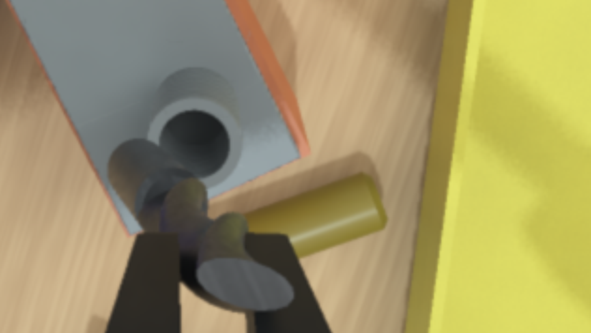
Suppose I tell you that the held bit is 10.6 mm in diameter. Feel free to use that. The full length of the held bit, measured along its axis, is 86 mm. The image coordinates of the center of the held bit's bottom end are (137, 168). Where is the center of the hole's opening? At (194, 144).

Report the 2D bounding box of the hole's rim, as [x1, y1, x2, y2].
[158, 109, 230, 179]
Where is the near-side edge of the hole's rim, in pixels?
(198, 110)
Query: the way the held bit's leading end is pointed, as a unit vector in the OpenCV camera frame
[-0.13, 0.06, 0.99]
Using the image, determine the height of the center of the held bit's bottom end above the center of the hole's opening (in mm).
13.1 mm
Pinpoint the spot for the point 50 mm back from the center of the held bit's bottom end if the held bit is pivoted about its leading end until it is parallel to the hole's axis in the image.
(115, 290)
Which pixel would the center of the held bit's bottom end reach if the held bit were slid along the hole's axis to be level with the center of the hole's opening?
(141, 145)
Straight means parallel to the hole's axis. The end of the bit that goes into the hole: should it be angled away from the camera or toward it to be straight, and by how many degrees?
Toward the camera, 11.5°
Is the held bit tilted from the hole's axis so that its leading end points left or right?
Left
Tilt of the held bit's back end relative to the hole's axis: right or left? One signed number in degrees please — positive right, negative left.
+9.5
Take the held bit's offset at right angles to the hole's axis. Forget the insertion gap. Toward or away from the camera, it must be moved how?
Toward the camera
